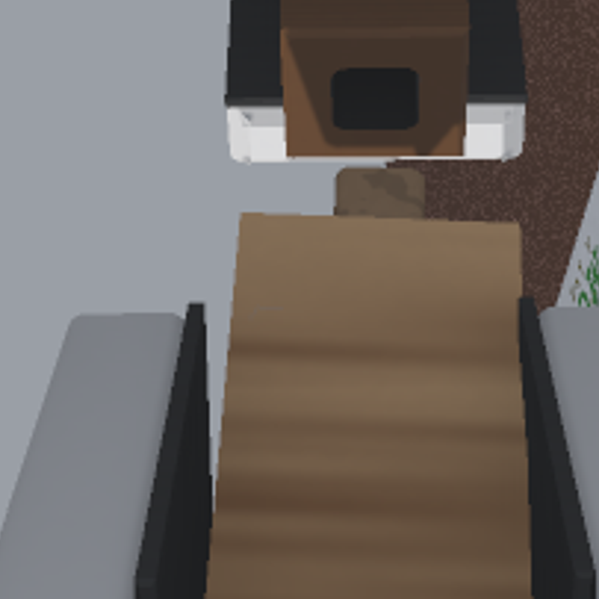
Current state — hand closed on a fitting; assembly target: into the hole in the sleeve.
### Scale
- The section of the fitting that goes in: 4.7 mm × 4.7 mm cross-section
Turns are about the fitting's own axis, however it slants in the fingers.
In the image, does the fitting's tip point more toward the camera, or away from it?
away
